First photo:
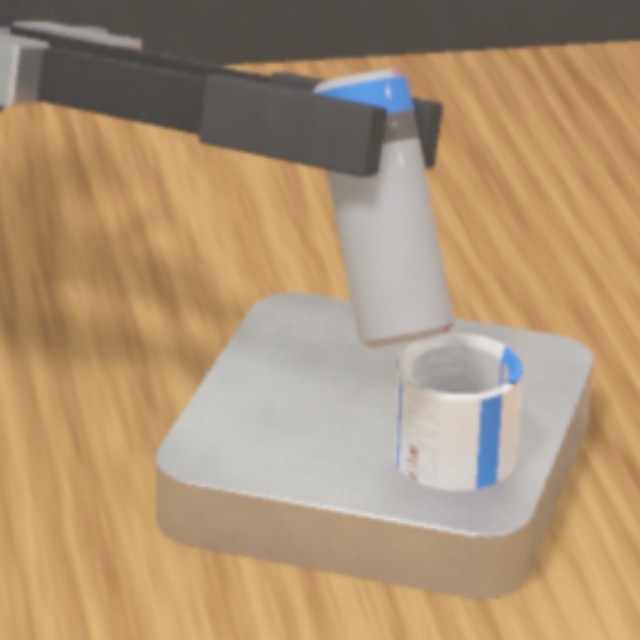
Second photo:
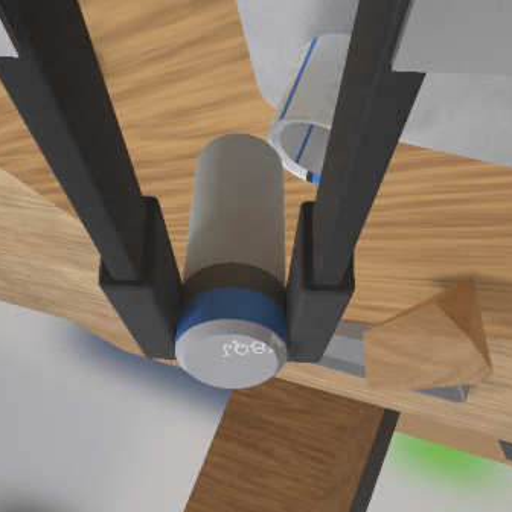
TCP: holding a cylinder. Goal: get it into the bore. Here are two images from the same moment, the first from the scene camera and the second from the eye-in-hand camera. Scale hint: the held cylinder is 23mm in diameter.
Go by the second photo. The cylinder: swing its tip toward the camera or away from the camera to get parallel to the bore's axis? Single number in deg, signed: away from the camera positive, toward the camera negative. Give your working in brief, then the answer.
If it were straight, the cylinder would be seen about 63° from end-on
It's seen about 36° from end-on
Its back end leans 63 - 36 = 27° toward the camera, so its tip points away from the camera
Answer: -27
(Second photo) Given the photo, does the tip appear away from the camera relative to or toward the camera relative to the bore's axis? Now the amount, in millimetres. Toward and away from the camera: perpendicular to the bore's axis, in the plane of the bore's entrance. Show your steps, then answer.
The second photo: tip at (240, 167), bore at (317, 156)
The first photo: tip at (408, 340), bore at (459, 365)
Let g be the gap along the axis, d the offset away from the second photo's camera, and s the offset to the right in the second photo
s ≈ -18.0 mm
In the second photo it looks 10.2 mm out along the axis: 0.86 g + 0.51 d + 0.03 s = 10.2
In the first photo it looks -12.4 mm across the axis (right is positive): 0.83 d + 0.56 s = -12.4
Solving: g = 14.1 mm, d = -2.8 mm
Answer: toward, 2.8 mm
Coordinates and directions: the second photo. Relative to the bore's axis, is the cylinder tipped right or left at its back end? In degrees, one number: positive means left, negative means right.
-14
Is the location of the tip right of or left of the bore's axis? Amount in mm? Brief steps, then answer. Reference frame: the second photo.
Tip at (240, 167), bore at (317, 156)
Gap along the axis ≈ 14.3 mm
Pushed straight in, it lands at (259, 122)
Its miss has a component of 66.7 px left
Scale that way ≈ 3.7 px/mm
Offset = 66.7 / 3.7 = 18.0 mm
Answer: left, 18.0 mm
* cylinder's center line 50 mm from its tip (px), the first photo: (368, 132)
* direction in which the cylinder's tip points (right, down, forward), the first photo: [0.19, 0.98, 0.02]
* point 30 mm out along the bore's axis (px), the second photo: (278, 251)
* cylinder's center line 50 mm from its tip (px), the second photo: (233, 313)
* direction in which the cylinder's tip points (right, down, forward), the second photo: [0.00, -0.82, 0.57]
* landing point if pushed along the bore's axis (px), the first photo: (406, 391)
